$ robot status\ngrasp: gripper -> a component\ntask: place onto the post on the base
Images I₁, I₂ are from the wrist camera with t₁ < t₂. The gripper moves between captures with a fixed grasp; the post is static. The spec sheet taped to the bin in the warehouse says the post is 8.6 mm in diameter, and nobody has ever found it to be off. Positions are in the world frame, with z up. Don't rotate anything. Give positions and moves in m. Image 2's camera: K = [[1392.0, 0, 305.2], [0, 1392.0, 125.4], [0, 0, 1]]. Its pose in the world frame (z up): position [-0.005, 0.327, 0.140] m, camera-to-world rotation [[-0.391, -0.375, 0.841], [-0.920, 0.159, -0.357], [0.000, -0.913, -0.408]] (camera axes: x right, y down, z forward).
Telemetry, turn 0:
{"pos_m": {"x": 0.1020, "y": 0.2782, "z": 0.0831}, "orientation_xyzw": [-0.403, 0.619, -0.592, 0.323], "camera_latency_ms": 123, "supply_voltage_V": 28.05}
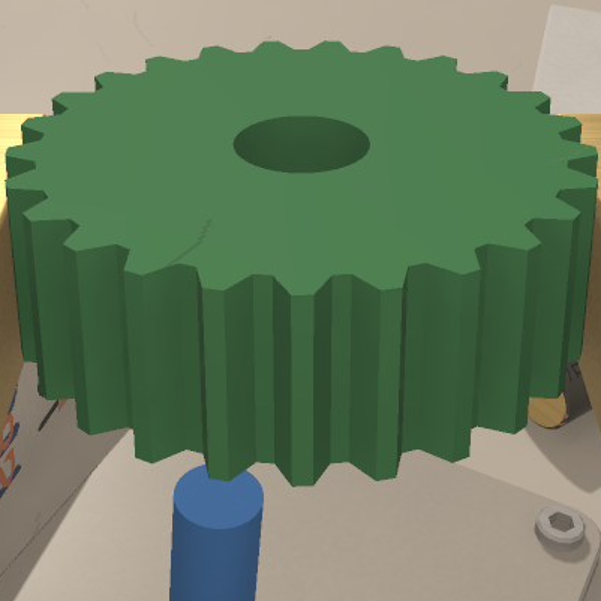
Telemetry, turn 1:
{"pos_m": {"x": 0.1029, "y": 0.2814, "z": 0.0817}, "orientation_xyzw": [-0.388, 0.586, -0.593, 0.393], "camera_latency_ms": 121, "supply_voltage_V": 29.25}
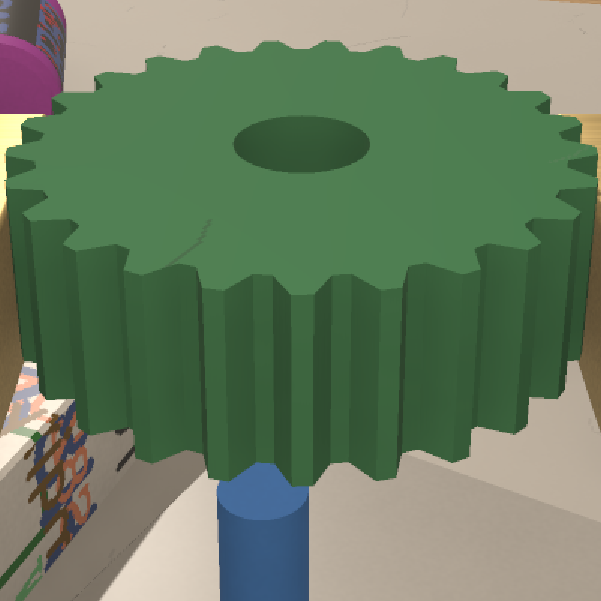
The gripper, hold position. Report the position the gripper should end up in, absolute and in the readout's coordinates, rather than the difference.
{"x": 0.1029, "y": 0.2814, "z": 0.0817}
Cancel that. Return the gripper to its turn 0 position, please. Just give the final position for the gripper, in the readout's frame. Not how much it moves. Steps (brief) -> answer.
Now at {"x": 0.1029, "y": 0.2814, "z": 0.0817}
Move by {"x": -0.0009, "y": -0.0032, "z": 0.0014}
x: 0.1029 - 0.0009 = 0.1020
y: 0.2814 - 0.0032 = 0.2782
z: 0.0817 + 0.0014 = 0.0831
Final answer: {"x": 0.1020, "y": 0.2782, "z": 0.0831}
